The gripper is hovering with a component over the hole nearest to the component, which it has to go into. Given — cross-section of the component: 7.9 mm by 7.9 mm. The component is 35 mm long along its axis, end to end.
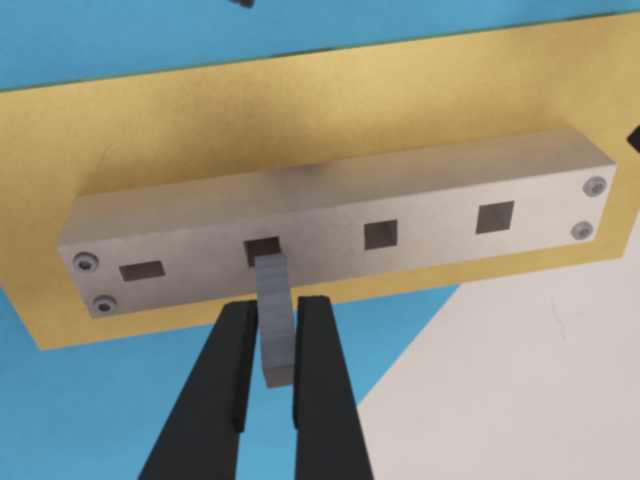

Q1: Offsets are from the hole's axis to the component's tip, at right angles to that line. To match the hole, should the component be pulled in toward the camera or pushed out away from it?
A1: Pulled in
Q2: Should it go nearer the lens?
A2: Yes
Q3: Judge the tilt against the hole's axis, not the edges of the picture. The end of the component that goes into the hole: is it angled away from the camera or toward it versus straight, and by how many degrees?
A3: Toward the camera, 6°
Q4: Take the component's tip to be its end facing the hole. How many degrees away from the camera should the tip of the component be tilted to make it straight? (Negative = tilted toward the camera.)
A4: 6°
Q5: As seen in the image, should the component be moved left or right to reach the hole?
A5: Left
